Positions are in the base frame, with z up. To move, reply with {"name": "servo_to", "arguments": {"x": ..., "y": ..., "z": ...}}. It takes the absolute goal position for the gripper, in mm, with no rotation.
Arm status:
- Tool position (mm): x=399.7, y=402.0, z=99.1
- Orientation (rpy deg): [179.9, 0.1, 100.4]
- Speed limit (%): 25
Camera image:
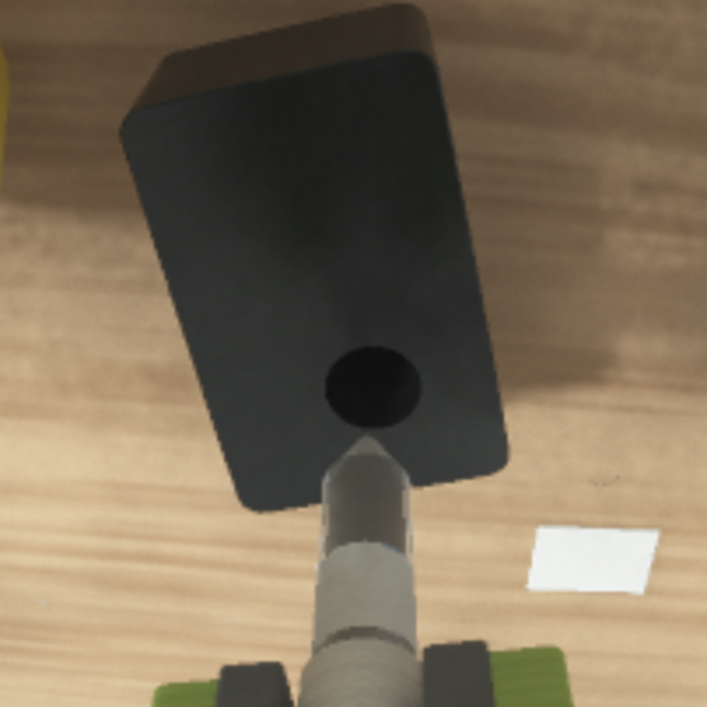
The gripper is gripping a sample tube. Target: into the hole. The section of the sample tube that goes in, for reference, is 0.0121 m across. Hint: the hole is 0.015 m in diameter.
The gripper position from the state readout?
x=399.7, y=402.0, z=99.1
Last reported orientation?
[179.9, 0.1, 100.4]
